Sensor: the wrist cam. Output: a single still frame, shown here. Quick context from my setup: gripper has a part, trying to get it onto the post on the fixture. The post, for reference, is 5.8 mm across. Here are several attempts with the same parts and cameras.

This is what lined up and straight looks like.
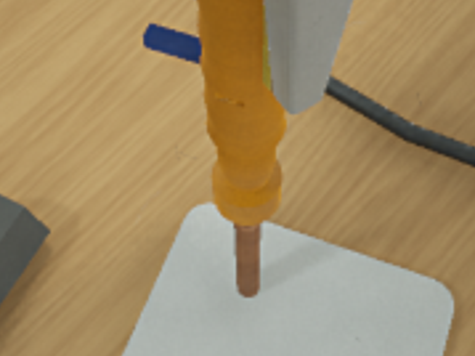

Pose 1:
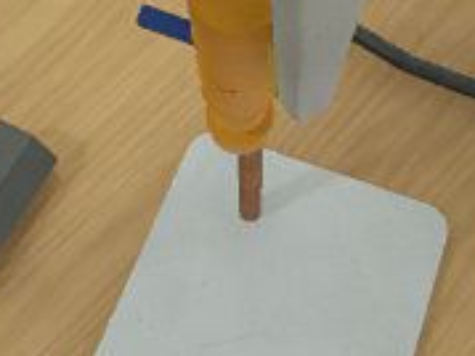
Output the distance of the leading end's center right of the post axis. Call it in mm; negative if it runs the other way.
-2.1
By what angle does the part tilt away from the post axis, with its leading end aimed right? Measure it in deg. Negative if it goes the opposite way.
0
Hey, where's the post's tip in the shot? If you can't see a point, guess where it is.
(250, 143)
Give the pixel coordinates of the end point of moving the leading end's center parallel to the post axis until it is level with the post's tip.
(240, 143)

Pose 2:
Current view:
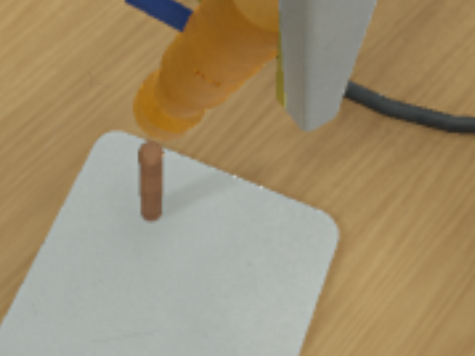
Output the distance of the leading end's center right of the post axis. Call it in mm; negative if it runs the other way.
2.9
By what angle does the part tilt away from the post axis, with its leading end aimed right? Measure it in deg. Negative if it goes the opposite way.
-11
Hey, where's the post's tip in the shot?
(151, 151)
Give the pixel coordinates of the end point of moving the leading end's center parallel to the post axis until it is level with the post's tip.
(164, 143)

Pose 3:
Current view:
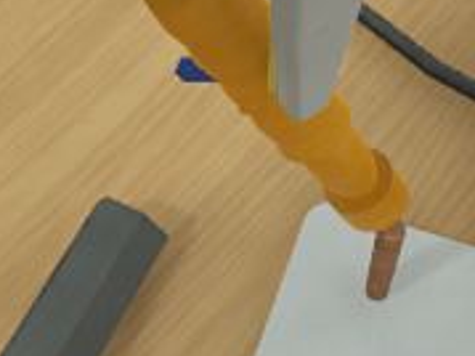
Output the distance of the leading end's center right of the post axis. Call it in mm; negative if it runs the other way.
-4.3
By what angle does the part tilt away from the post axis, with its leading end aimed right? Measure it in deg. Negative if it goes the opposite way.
26
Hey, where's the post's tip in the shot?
(392, 225)
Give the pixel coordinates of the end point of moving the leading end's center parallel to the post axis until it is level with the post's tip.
(370, 222)

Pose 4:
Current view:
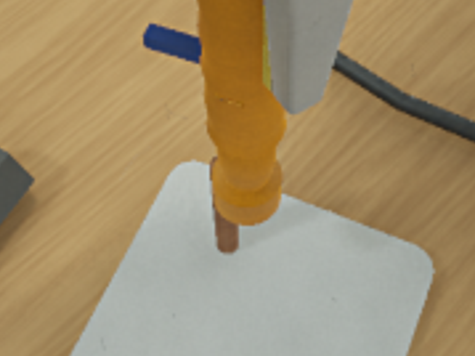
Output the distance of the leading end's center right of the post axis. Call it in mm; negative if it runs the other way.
4.8
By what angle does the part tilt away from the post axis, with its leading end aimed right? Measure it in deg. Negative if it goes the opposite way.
0
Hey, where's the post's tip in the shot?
(222, 164)
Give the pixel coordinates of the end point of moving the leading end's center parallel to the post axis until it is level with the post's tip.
(247, 204)

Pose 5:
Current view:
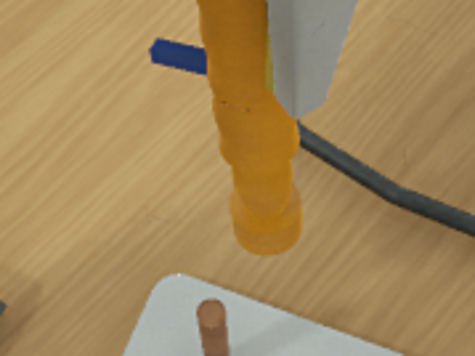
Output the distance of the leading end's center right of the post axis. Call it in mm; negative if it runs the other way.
11.4
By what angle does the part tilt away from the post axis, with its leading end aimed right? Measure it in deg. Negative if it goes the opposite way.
4
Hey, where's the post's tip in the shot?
(211, 311)
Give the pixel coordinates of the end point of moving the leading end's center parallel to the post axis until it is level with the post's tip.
(266, 240)

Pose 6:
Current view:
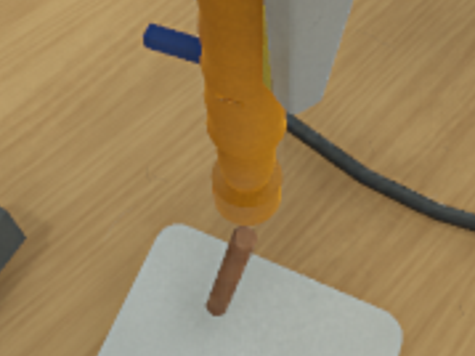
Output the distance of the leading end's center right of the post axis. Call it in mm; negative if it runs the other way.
-2.7
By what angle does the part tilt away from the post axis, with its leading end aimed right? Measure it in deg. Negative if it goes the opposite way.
9
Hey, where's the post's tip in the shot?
(245, 235)
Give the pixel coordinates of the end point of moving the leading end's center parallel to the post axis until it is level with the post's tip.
(228, 246)

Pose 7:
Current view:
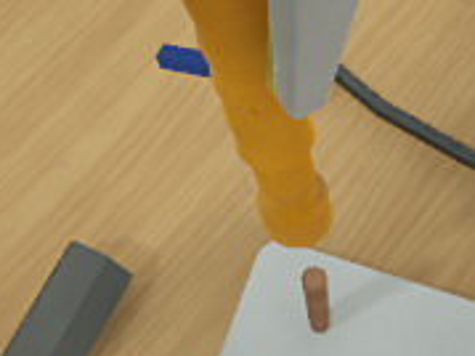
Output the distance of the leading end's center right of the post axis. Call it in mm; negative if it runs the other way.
-1.5
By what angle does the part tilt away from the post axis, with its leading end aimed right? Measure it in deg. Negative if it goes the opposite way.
4
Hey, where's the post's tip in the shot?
(314, 277)
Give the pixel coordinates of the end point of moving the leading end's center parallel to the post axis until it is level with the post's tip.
(305, 264)
